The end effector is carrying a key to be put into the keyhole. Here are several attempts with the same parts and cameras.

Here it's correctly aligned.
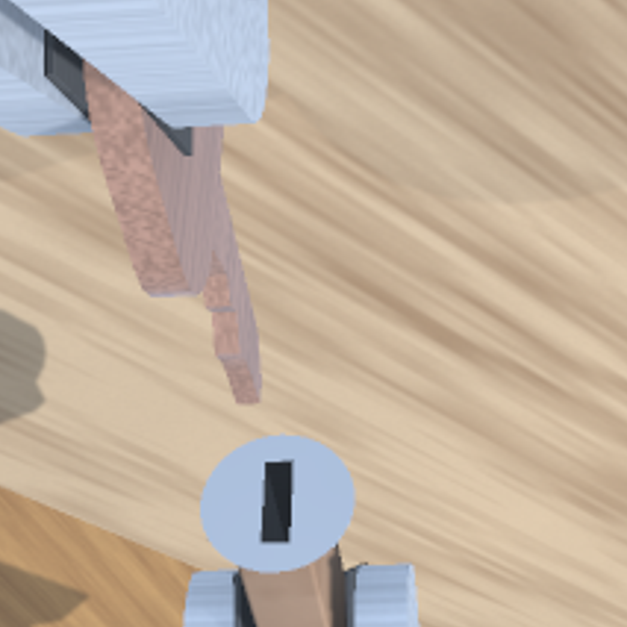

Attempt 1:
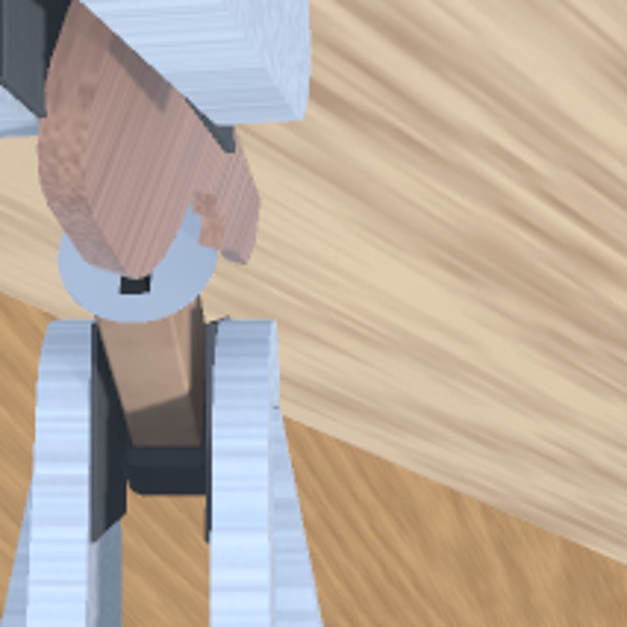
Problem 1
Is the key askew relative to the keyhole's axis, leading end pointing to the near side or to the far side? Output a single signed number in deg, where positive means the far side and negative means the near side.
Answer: 10
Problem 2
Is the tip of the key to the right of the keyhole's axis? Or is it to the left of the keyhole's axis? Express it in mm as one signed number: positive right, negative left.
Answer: 8
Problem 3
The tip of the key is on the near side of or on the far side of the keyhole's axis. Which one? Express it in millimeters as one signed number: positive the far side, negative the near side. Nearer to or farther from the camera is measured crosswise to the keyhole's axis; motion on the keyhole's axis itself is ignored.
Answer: -2
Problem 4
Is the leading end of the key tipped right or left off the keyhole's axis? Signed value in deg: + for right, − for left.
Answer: 6

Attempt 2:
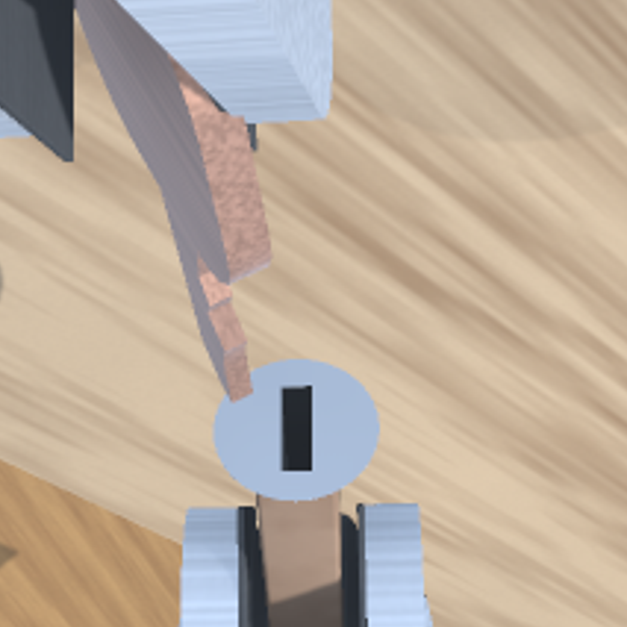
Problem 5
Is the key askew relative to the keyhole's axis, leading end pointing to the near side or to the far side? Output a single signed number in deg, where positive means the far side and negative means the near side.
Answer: 0
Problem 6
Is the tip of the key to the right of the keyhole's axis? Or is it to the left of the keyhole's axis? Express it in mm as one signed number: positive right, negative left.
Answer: -4
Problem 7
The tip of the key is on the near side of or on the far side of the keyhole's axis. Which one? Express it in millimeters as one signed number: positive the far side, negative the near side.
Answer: 1
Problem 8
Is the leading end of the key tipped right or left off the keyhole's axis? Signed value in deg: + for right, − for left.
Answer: 5

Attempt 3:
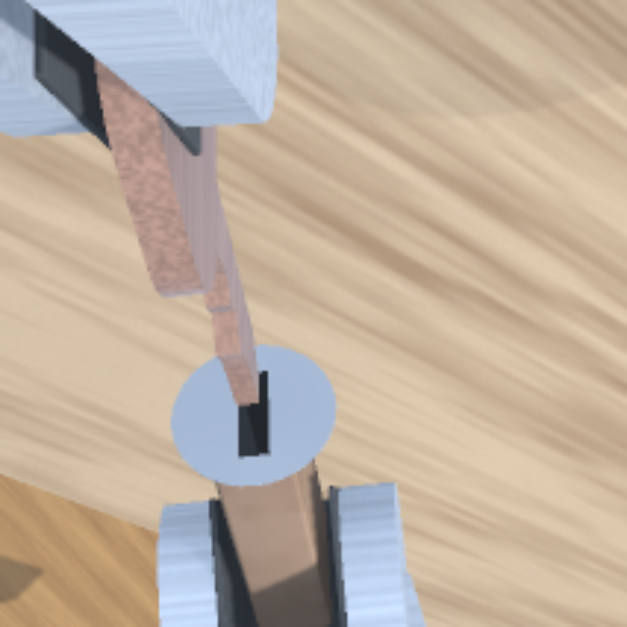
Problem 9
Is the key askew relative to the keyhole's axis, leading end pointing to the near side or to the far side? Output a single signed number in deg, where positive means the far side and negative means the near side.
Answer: 0
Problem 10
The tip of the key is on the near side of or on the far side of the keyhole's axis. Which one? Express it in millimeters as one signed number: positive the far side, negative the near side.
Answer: 0
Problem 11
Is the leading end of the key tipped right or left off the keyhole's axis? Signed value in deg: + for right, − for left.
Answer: 0

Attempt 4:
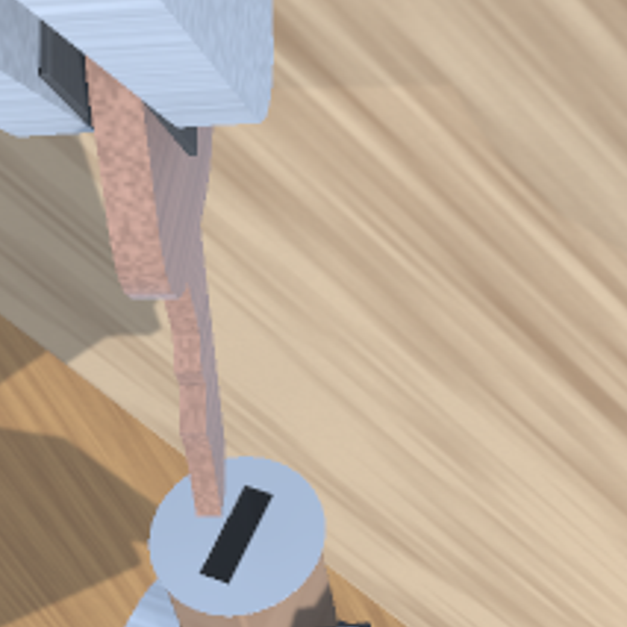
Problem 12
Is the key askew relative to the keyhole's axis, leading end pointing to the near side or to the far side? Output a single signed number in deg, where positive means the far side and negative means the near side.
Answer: -15
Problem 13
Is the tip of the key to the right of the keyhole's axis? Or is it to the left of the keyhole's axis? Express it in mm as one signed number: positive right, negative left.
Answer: -1
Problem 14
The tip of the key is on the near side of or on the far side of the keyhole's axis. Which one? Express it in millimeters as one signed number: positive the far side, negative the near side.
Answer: 1
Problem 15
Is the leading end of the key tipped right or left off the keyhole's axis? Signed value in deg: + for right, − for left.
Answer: -8

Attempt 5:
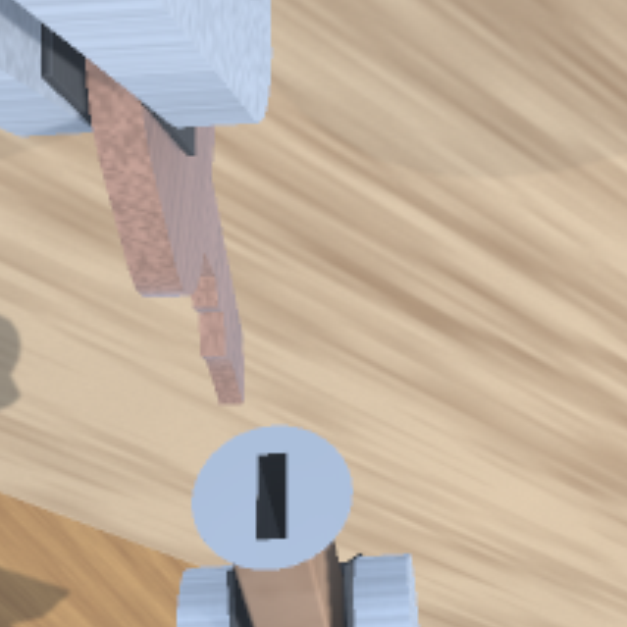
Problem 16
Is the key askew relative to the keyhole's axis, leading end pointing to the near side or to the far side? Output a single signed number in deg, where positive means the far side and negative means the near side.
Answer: -1
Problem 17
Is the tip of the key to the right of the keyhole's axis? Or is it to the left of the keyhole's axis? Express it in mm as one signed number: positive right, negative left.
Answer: -1
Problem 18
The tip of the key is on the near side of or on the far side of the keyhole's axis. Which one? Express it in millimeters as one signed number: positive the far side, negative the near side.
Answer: 3
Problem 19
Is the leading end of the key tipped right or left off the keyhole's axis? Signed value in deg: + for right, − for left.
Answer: -2

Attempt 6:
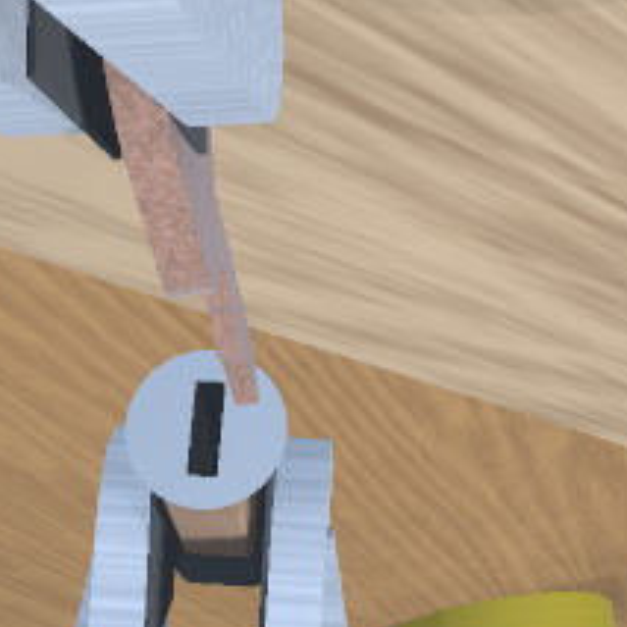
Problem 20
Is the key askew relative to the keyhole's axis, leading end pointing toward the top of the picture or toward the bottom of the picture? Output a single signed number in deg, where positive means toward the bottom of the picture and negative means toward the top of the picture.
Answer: 19
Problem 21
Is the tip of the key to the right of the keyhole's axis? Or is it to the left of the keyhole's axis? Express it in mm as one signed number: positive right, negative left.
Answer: 4
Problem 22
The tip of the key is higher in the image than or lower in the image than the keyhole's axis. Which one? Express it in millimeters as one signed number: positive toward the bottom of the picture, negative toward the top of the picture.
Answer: -1
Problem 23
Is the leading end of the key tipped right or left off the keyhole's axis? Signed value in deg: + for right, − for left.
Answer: 6

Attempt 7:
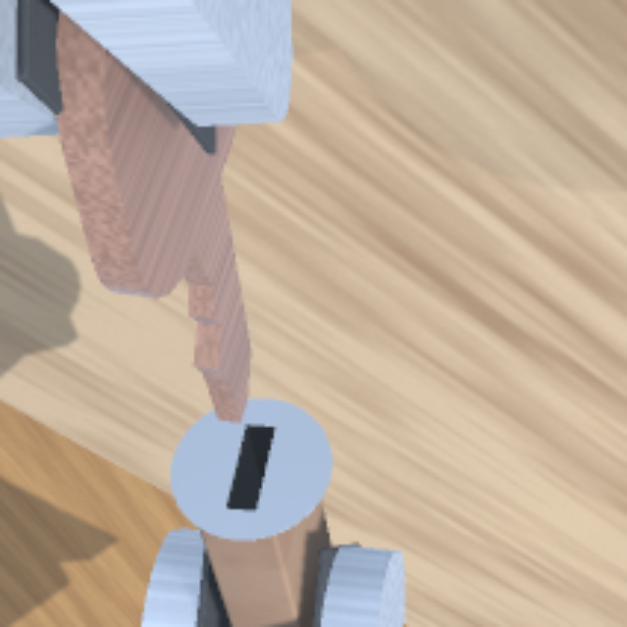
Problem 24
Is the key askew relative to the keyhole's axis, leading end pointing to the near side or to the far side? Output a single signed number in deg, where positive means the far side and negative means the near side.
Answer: -2
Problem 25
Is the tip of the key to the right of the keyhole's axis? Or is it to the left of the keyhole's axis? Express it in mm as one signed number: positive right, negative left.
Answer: 0
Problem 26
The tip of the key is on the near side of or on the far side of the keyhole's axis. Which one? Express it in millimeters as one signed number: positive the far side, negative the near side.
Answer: 0
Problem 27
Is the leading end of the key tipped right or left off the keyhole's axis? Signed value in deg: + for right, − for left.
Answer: -3
